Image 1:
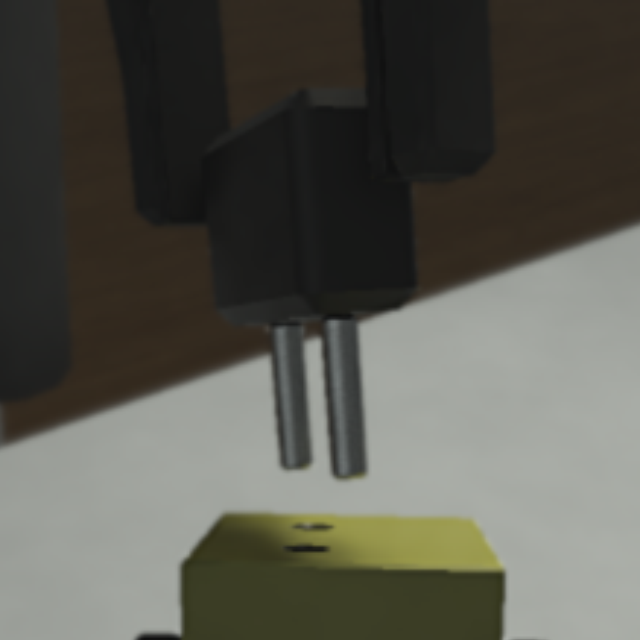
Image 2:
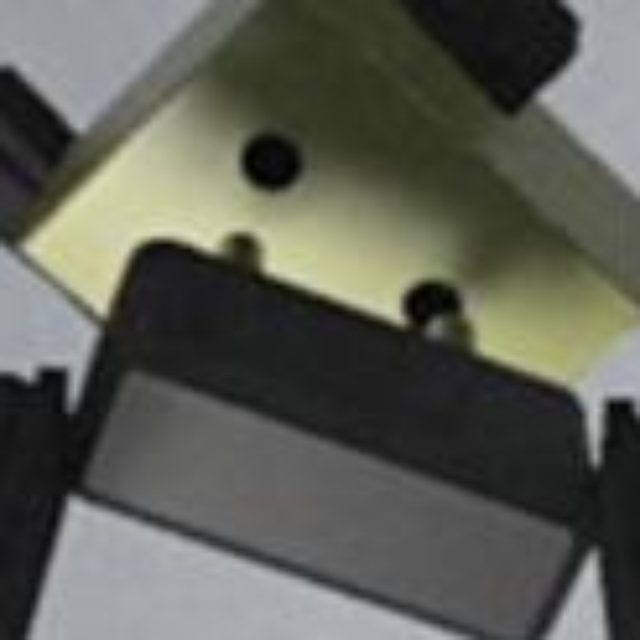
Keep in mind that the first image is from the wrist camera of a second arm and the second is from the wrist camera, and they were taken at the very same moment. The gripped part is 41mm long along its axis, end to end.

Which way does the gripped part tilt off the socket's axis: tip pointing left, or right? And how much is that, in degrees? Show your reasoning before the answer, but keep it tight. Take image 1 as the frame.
Tip at (322,473)
30 mm back along its center line: (302,213)
If it were straight, that would be at (325,212)
The difference has a component of 23.5 px left
At about 8.62 px/mm, that's 23.5 / 8.62 = 2.7 mm
Its back end leans asin(2.7 / 30) = 5° that way, so its tip points right
Answer: right, 5°
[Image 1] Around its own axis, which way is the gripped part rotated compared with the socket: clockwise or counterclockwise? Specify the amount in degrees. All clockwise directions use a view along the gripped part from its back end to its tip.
counterclockwise, 22°
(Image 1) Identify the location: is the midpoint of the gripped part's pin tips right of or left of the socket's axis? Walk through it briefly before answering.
Tip at (322,473), socket at (310,537)
Gap along the axis ≈ 7.6 mm
Pushed straight in, it lands at (321,535)
Its miss has a component of 11.2 px right
Scale that way ≈ 8.22 px/mm
Offset = 11.2 / 8.22 = 1.4 mm
Answer: right
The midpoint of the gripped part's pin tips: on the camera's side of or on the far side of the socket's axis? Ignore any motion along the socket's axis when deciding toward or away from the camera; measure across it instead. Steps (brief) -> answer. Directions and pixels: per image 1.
Image 1: tip at (322,473), socket at (310,537)
Image 2: tip at (347,294), socket at (352,236)
Let g be the gap along the axis, d the offset away from image 1's camera, and s the offset to the right in image 1
s ≈ 1.4 mm
In image 1 it looks 7.7 mm out along the axis: 0.99 g + 0.14 d = 7.7
In image 2 it looks 0.7 mm across the axis (right is positive): 0.87 d - 0.49 s = 0.7
Solving: g = 7.6 mm, d = 1.6 mm
Answer: far side
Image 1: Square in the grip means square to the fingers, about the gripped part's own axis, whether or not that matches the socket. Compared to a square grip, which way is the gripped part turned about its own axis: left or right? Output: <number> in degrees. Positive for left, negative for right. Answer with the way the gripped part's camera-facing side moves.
19
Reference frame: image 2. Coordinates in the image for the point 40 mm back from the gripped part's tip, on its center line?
(330,506)
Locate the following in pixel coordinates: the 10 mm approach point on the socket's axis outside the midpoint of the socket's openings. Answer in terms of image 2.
(341,285)
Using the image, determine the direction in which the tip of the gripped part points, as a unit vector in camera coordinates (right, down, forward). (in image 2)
[-0.01, -0.45, 0.89]
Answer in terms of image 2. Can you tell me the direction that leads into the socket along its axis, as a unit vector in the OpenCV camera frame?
[0.05, -0.50, 0.86]
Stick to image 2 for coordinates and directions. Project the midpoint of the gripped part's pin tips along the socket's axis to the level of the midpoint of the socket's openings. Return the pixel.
(355,258)
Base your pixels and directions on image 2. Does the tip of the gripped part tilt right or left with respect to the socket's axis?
left
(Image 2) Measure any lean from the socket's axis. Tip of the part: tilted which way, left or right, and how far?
3° to the left
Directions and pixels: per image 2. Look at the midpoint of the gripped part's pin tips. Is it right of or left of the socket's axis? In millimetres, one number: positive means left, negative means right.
-0.7
